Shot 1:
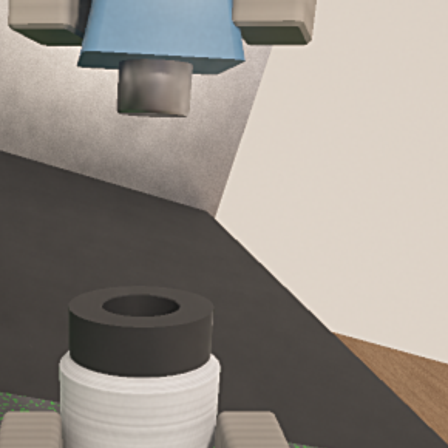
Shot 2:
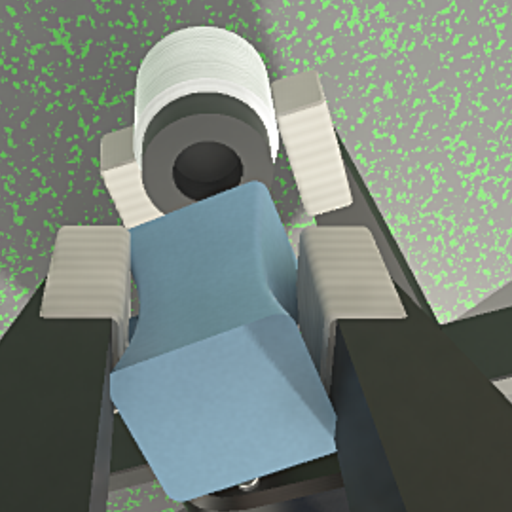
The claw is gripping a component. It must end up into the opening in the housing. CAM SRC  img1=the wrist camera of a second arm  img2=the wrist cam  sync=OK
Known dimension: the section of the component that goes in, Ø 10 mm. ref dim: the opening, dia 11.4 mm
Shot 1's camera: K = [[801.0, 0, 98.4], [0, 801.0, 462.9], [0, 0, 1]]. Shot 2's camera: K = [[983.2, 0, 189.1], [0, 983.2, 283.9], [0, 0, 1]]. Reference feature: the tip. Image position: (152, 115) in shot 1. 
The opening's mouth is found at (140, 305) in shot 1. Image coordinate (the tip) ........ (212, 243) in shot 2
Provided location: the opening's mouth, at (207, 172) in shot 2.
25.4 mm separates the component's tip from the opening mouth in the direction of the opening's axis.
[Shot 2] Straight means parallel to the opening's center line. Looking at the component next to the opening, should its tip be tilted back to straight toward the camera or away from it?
Its tip should be tilted back toward the camera.
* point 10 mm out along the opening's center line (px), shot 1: (142, 235)
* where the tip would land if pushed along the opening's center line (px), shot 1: (147, 297)
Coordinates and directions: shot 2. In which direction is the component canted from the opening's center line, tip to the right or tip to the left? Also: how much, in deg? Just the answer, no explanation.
left, 1°
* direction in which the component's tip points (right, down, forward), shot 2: [-0.02, -0.51, 0.86]
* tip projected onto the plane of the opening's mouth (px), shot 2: (206, 150)
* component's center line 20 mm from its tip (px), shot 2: (219, 322)
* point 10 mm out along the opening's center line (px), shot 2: (209, 207)
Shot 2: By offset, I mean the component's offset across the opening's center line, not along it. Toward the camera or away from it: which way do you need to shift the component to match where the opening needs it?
Away
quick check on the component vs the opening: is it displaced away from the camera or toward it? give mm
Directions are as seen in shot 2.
toward the camera, 4.2 mm
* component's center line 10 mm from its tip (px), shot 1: (157, 33)
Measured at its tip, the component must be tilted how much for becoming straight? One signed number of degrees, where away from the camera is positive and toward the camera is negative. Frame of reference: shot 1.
+7°
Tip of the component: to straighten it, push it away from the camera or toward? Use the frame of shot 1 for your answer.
Away
